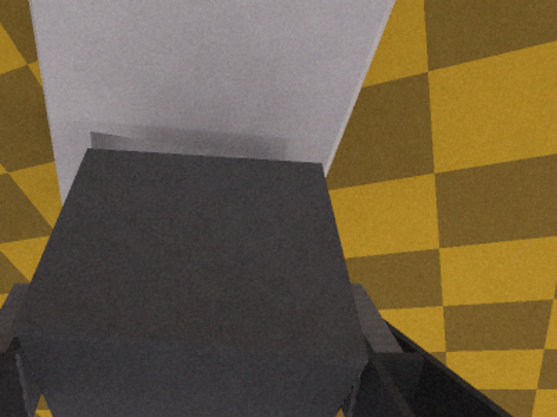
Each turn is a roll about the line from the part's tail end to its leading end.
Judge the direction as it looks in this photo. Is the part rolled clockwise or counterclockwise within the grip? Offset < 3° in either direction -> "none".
none
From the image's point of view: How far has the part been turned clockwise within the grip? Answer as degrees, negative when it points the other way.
0
